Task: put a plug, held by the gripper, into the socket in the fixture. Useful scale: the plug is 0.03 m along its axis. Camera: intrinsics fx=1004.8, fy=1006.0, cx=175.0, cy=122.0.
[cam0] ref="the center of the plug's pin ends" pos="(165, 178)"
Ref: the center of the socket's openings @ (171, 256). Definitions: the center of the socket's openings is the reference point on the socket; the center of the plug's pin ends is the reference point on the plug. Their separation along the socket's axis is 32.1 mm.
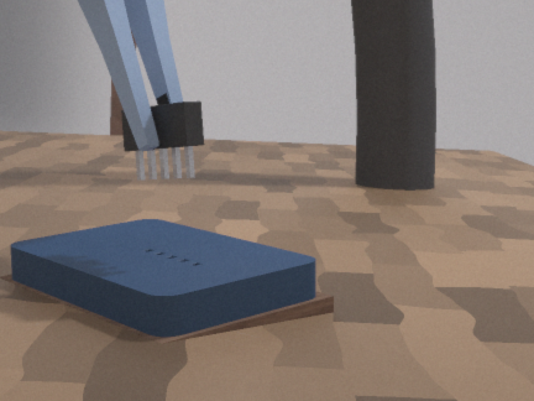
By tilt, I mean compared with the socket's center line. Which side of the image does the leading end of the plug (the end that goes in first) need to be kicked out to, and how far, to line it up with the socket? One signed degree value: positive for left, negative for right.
3°
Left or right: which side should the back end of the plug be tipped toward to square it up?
Right
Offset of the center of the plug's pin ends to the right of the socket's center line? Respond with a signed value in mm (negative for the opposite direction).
-1.5
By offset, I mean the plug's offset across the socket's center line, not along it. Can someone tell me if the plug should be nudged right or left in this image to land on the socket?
It should be nudged right.
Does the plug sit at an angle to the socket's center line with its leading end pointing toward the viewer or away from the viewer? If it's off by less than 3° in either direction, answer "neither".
toward
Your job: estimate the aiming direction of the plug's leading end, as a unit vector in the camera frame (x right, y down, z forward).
[0.07, 1.00, -0.03]
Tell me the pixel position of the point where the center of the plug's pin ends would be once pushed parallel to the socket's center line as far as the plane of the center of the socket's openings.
(167, 255)
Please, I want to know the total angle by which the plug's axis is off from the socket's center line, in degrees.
9
